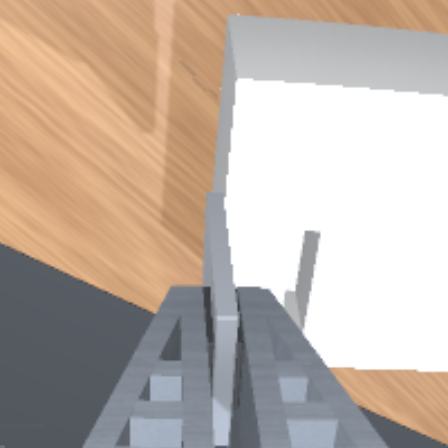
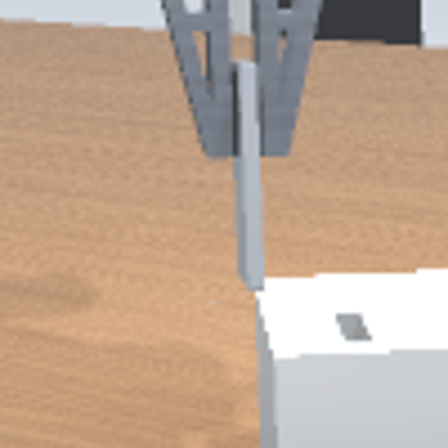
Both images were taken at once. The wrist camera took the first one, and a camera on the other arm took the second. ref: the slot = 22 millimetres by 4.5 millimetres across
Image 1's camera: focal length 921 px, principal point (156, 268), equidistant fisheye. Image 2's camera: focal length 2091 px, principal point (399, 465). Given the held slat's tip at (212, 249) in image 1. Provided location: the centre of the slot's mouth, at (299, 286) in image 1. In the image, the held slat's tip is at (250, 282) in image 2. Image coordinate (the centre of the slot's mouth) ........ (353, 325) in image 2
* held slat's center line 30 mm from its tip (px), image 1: (220, 357)
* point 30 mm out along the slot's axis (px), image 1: (319, 404)
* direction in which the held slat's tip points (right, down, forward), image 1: [0.01, -0.49, 0.87]
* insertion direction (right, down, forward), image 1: [0.02, -0.56, 0.83]
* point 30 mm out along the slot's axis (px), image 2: (348, 143)
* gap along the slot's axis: 5.7 mm
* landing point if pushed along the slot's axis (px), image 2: (252, 315)
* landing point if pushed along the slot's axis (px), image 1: (211, 231)

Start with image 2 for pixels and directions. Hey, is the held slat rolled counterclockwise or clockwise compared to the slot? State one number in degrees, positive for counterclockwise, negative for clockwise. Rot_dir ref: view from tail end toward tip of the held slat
2.1

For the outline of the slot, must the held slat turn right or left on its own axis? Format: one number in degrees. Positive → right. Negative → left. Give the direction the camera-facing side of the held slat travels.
-2.1

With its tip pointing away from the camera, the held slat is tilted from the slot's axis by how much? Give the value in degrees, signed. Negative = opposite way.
-4.7

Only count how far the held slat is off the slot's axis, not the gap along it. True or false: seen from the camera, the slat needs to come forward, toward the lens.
True

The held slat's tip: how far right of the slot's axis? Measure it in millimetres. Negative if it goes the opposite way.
-16.8

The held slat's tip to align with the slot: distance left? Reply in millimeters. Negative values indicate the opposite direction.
-16.8
